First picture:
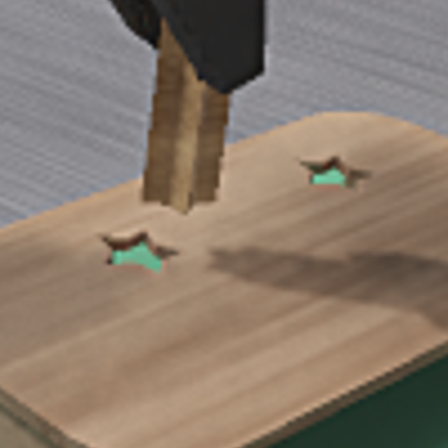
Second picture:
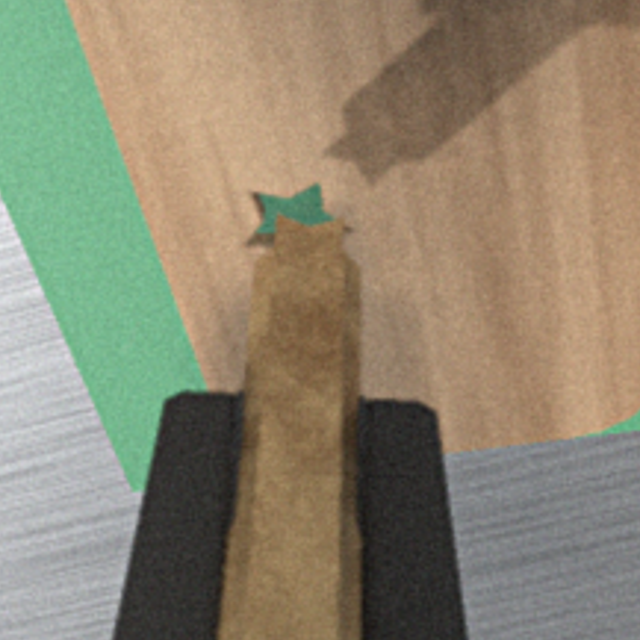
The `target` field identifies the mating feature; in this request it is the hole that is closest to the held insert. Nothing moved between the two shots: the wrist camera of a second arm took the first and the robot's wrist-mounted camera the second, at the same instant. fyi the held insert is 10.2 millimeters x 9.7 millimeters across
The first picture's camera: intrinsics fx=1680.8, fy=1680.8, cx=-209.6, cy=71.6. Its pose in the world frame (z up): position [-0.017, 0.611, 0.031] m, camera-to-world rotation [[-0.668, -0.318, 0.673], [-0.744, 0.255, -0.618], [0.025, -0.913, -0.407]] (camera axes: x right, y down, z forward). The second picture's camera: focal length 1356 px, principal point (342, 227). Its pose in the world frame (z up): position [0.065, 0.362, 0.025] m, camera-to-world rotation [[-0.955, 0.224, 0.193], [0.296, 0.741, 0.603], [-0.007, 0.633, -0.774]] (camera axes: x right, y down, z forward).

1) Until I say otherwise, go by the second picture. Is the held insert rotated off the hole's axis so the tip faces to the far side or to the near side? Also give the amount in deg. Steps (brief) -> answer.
If it were straight, the held insert would be seen about 40° from end-on
It's seen about 40° from end-on
Its rear end leans 40 - 40 = 0°
Answer: 0 deg
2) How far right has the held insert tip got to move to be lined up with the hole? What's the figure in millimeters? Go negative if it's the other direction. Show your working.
Tip at (308, 250), hole at (295, 224)
Gap along the axis ≈ 8.2 mm
Pushed straight in, it lands at (310, 197)
Its miss has a component of 13.7 px right
Scale that way ≈ 9.95 px/mm
Offset = 13.7 / 9.95 = 1.4 mm
Answer: -1.4
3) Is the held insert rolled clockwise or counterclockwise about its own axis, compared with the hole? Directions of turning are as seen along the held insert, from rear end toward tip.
clockwise
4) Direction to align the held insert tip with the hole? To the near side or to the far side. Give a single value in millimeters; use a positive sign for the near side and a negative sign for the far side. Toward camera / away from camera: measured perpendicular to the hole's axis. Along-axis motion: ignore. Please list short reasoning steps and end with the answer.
The second picture: tip at (308, 250), hole at (295, 224)
The first picture: tip at (175, 196), hole at (139, 250)
Let g be the gap along the axis, d the offset away from the second picture's camera, and s the offset to the right in the second picture
s ≈ 1.4 mm
In the second picture it looks 2.4 mm out along the axis: 0.63 g + 0.77 d - 0.01 s = 2.4
In the first picture it looks 7.6 mm out along the axis: 0.87 g - 0.28 d - 0.39 s = 7.6
Solving: g = 8.2 mm, d = -3.6 mm
Answer: -3.6
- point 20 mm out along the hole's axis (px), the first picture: (156, 115)
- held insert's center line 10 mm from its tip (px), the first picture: (183, 128)
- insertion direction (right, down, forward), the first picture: [-0.02, 0.91, 0.41]
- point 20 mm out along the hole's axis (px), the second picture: (288, 365)
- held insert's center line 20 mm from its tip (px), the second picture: (301, 405)
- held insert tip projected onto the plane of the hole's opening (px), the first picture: (167, 250)
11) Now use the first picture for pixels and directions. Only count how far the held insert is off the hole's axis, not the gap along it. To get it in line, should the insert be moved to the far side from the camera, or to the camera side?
To the camera side, 1.0 mm.
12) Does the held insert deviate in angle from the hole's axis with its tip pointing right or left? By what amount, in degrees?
0 deg
